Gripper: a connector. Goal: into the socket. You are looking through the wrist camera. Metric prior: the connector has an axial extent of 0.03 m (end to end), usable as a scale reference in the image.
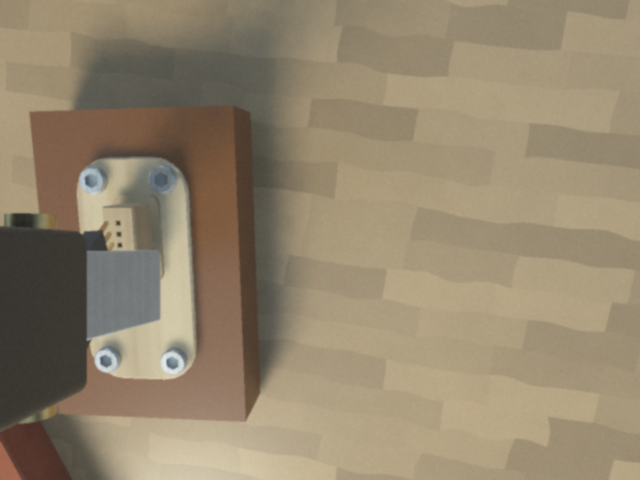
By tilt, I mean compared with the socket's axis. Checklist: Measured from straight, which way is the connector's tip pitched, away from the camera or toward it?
The tip is pitched 5.8° away from the camera.
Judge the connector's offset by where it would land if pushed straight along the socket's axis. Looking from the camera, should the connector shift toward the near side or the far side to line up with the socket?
Far side
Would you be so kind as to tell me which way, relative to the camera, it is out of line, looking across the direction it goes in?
Toward the camera
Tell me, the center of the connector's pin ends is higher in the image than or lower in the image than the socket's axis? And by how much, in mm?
higher, 1 mm
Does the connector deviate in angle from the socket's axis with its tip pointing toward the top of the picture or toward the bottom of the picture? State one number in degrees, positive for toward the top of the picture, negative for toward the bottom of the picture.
19.9
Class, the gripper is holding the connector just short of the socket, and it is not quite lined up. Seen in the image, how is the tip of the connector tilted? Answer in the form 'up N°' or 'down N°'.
up 19.9°
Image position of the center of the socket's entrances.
(119, 244)
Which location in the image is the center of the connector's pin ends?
(112, 243)
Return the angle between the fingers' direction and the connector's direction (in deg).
33.3 degrees
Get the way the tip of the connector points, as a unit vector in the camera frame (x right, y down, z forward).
[-0.09, -0.44, 0.90]
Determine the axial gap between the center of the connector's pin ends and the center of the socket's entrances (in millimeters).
5 mm
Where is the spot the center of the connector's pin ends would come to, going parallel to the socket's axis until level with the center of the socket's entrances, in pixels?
(124, 240)
